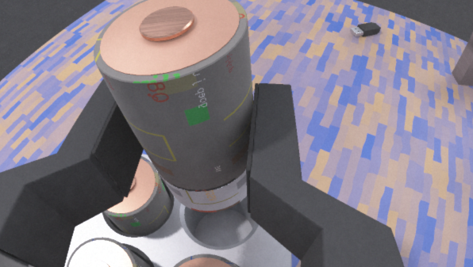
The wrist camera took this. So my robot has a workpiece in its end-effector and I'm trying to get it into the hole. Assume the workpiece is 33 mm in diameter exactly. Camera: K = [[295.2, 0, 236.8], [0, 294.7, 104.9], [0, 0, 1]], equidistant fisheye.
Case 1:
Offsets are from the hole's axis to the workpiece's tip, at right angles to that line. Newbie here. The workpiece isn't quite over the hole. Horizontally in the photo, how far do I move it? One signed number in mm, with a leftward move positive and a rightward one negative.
-0.9 mm
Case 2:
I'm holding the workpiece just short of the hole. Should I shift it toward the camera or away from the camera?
I should shift it away from the camera.
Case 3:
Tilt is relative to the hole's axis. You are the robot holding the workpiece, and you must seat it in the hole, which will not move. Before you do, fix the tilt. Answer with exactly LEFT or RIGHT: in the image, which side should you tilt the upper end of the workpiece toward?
RIGHT
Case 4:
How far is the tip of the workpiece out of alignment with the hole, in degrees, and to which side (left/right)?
5 degrees, right
